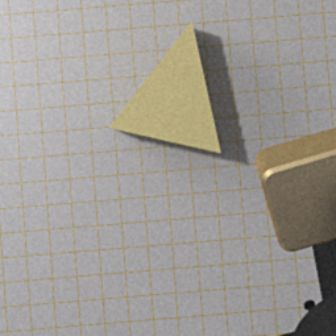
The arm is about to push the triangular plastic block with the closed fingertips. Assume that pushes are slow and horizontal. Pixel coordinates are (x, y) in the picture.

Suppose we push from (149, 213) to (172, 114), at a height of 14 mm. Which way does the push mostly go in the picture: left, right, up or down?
up

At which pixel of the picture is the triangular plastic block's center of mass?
(175, 102)

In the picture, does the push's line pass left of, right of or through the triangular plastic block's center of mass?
Through it

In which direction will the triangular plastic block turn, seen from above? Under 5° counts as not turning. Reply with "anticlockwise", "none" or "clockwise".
none
